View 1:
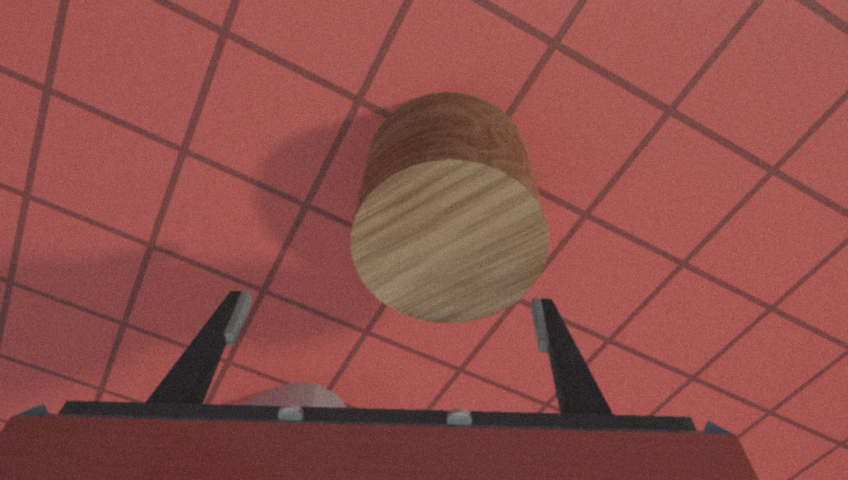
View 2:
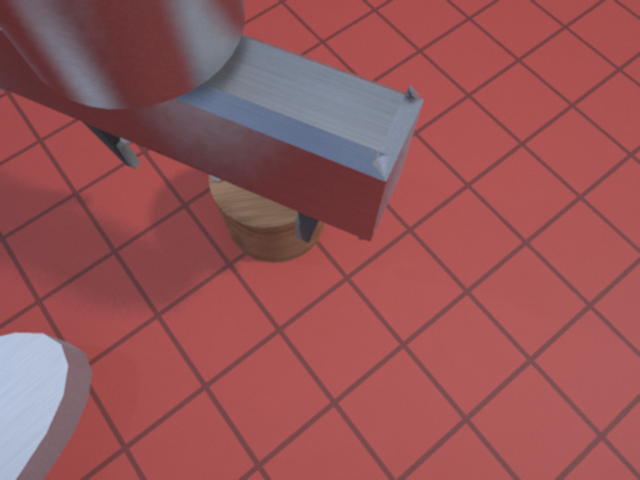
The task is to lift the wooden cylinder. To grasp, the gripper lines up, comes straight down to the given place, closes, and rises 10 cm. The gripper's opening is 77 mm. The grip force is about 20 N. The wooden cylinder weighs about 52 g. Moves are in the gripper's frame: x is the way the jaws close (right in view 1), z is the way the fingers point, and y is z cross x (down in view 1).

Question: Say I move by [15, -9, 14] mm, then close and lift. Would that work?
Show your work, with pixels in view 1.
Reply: Open fingertips: [310, 243] and [580, 250]
Their height above the table: 27 mm
Way in: clear.
The fingers overlap it by 16 mm from their tips.
Width at the pads: 46 mm
Once gripped, the pads press on it about 20° from head-on.
Weight: about 52 g
Center of mass: [448, 205], 10 mm horizontally from the middle of where it's gripped
The pads can hold that.
Answer: Yes
